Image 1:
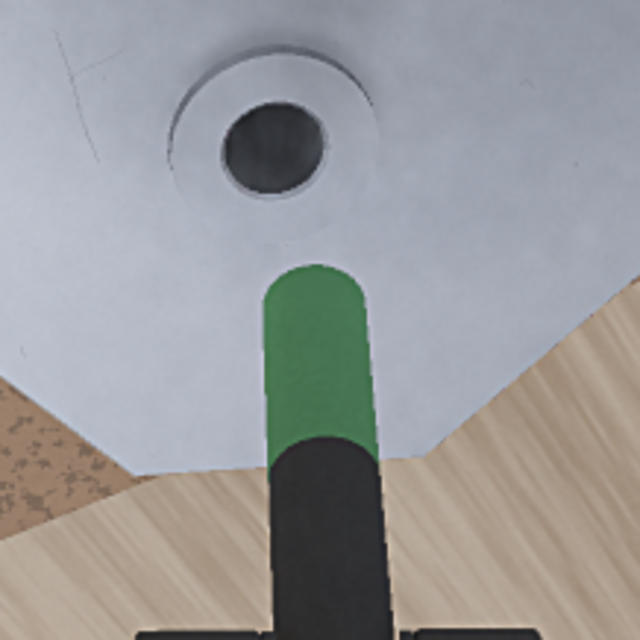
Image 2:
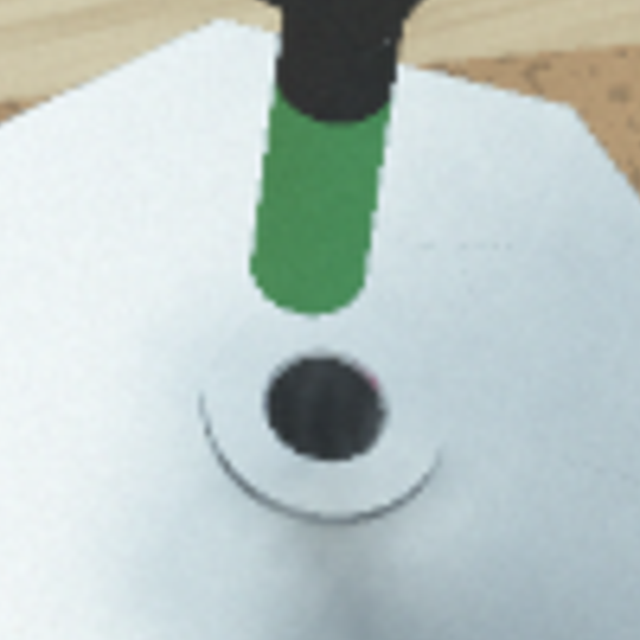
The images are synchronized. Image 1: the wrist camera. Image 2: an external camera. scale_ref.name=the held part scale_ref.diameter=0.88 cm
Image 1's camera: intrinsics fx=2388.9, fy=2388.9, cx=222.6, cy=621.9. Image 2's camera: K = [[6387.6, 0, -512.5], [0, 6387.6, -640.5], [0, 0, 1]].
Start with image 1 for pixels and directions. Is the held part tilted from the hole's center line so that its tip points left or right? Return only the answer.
right
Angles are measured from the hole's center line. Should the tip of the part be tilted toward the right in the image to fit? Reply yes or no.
no
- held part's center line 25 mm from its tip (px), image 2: (335, 69)
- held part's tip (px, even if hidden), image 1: (313, 300)
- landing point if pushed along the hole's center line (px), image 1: (279, 190)
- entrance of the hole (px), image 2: (325, 405)
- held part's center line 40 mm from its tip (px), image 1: (332, 619)
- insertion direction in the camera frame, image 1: [-0.13, -0.63, 0.77]
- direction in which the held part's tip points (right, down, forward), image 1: [-0.01, -0.68, 0.73]
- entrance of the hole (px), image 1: (275, 151)
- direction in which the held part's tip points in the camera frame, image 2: [0.00, 0.71, 0.70]
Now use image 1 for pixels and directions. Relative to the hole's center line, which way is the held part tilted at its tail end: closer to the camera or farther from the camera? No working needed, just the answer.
farther
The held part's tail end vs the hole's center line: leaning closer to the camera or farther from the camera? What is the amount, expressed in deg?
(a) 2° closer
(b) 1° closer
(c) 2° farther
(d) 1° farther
c
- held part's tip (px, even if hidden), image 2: (306, 277)
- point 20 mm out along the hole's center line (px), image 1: (310, 265)
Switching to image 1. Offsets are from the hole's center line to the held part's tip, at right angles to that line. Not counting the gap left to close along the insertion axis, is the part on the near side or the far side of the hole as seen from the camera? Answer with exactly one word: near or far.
far
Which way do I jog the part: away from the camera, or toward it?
toward
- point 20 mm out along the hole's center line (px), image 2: (359, 279)
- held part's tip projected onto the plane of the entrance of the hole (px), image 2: (275, 399)
